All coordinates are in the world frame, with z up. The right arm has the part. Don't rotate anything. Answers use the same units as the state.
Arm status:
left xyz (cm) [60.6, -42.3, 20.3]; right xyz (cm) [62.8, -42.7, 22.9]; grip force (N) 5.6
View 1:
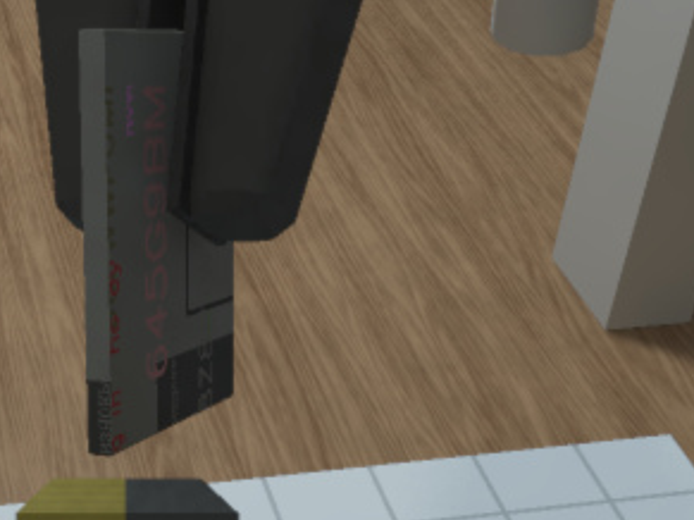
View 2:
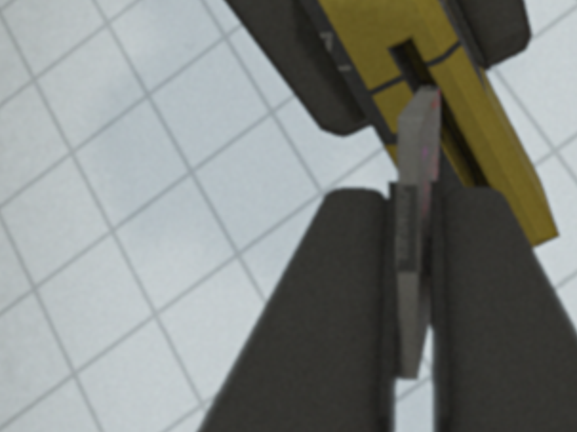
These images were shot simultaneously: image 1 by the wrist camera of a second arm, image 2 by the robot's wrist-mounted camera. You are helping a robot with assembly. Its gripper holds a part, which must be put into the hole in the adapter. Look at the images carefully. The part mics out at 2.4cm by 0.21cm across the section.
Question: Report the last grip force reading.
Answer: 5.6 N
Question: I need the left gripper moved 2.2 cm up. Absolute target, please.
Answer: [60.6, -42.3, 22.5]
